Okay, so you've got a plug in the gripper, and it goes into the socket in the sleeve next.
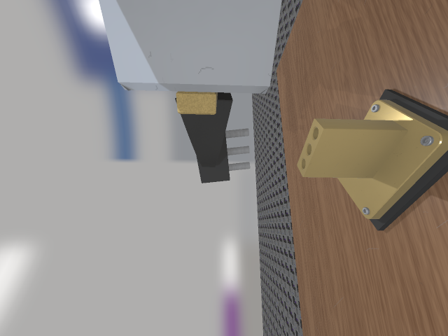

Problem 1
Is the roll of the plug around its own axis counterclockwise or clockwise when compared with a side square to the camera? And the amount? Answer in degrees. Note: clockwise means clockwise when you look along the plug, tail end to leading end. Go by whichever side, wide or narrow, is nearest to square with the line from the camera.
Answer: 25° clockwise
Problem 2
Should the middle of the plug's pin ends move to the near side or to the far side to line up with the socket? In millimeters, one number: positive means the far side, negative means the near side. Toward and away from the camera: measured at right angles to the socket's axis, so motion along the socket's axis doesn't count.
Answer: -2.0
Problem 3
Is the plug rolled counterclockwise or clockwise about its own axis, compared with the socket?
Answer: Counterclockwise
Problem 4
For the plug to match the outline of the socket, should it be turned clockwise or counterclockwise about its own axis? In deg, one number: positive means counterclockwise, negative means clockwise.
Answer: -11
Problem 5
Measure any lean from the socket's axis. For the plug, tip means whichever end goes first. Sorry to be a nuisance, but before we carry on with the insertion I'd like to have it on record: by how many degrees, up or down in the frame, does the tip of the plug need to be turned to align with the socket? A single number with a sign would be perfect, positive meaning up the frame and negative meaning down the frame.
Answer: -7°
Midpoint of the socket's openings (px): (308, 149)
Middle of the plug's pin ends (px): (249, 149)
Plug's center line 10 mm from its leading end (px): (234, 151)
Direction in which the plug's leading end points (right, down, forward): [0.99, -0.10, -0.01]
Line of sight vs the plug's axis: 82°
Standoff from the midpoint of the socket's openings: 38.7 mm
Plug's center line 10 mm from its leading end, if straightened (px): (234, 149)
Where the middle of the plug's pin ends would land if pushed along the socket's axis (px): (306, 150)
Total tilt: 7°
